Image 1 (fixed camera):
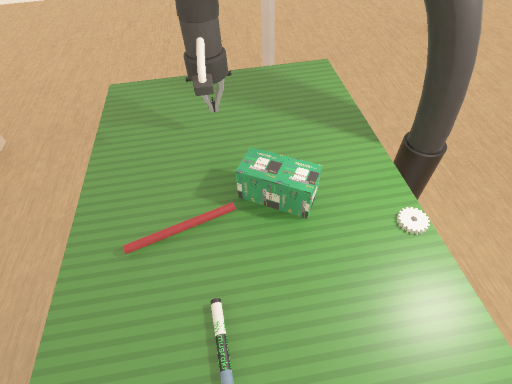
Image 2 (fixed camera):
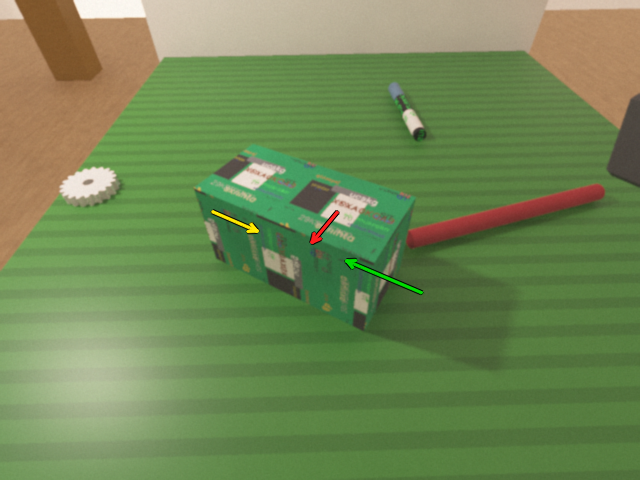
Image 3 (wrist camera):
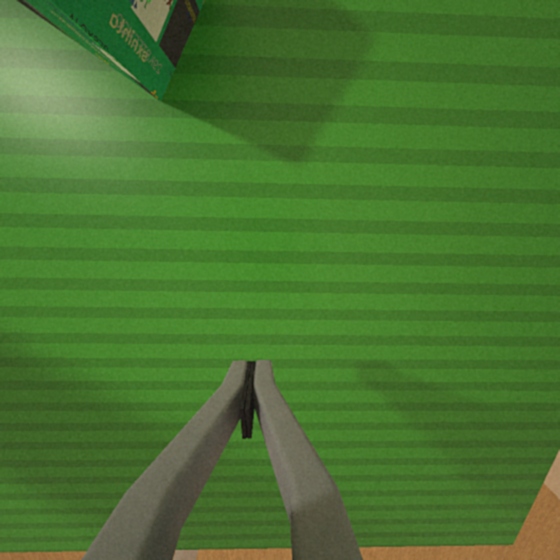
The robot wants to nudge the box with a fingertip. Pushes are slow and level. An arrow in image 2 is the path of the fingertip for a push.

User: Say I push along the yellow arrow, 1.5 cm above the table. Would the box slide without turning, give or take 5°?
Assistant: Yes.
